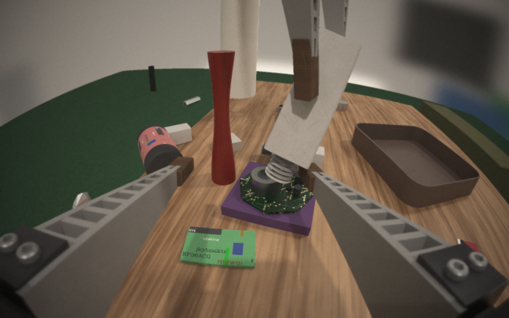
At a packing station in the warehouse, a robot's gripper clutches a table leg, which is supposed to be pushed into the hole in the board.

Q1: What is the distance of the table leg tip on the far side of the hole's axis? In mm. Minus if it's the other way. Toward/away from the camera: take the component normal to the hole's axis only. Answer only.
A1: -74.1
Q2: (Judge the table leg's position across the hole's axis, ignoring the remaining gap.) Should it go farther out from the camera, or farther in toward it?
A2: Farther out from the camera, 74.1 mm.
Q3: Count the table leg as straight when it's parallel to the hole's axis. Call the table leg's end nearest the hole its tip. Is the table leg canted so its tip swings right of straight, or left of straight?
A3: Left
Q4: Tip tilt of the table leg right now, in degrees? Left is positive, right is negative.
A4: +18°
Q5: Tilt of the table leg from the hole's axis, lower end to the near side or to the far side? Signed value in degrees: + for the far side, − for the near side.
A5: -11
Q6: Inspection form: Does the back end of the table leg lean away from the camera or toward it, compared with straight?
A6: The back end leans 11° away from the camera.
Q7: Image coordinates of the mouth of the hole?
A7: (266, 174)
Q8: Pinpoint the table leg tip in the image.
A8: (277, 176)
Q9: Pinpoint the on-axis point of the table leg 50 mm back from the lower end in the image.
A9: (316, 92)
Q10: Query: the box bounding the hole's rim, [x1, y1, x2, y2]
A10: [257, 169, 275, 179]
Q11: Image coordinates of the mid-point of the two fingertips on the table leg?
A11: (322, 86)
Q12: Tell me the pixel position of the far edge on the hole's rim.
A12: (266, 169)
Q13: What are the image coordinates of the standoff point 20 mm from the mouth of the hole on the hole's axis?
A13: (267, 156)
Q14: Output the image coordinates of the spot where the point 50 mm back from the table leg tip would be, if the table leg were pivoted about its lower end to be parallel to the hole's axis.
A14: (286, 87)
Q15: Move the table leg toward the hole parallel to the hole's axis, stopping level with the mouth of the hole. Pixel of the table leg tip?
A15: (269, 235)
